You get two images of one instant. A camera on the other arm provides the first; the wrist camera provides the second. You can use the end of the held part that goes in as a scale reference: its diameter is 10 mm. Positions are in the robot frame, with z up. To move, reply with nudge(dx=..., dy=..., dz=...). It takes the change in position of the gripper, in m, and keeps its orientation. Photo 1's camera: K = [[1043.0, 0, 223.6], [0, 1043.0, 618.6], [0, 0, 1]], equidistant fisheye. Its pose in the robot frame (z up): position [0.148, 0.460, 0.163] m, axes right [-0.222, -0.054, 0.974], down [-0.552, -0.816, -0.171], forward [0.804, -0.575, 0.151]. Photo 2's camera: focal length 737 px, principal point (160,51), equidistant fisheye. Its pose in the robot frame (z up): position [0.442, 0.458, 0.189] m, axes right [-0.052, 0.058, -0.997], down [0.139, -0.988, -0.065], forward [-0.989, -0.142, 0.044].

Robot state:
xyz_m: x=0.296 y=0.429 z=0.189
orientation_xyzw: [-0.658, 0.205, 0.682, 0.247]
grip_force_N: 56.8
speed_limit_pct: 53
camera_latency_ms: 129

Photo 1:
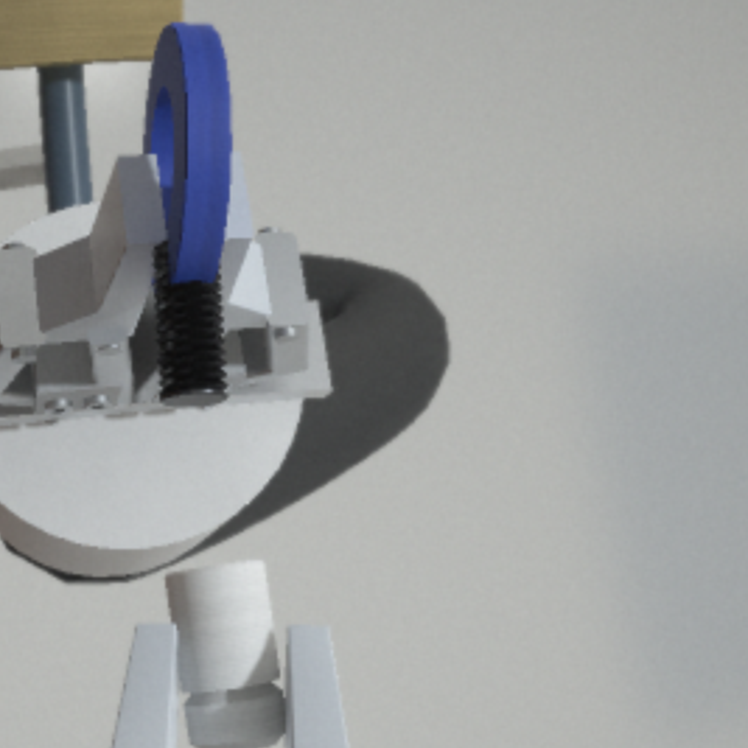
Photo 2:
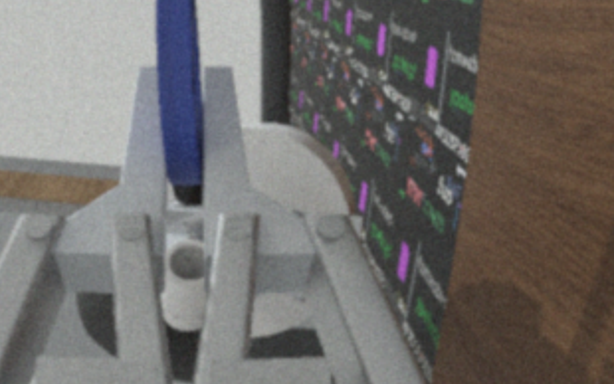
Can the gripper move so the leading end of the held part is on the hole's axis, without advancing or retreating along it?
nudge(dx=0.004, dy=-0.003, dz=0.000)
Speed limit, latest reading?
53%
